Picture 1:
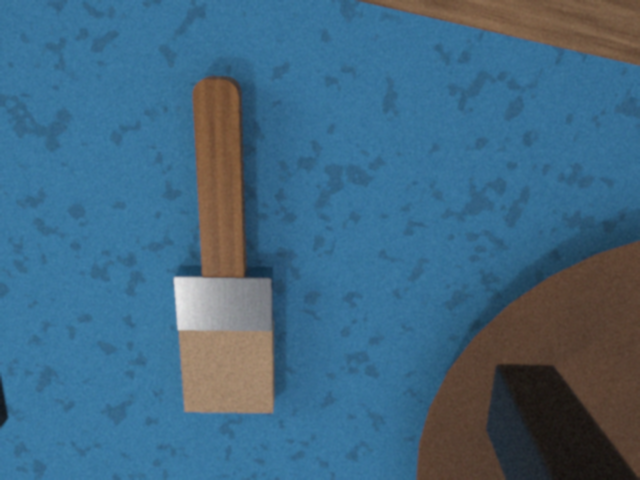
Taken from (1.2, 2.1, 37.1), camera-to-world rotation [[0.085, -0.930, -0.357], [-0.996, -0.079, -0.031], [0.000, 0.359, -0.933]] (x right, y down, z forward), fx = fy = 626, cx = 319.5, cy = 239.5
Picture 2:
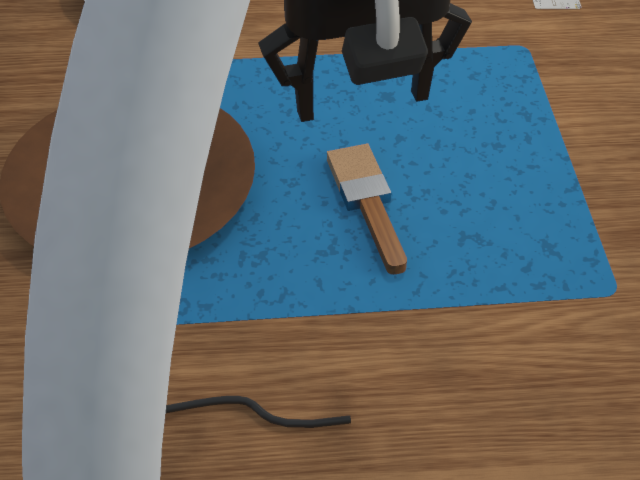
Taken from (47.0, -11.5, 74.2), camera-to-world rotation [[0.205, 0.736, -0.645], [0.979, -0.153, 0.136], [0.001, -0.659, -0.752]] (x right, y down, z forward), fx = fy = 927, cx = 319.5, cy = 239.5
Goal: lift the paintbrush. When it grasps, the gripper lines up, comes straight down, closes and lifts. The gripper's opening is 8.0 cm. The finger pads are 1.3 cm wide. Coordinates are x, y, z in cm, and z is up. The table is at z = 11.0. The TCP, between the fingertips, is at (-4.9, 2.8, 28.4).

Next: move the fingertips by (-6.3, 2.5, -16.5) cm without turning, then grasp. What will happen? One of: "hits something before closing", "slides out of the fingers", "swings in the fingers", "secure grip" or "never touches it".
secure grip

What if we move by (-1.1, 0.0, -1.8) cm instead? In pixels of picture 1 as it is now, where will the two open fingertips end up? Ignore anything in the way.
(51, 382) and (457, 392)
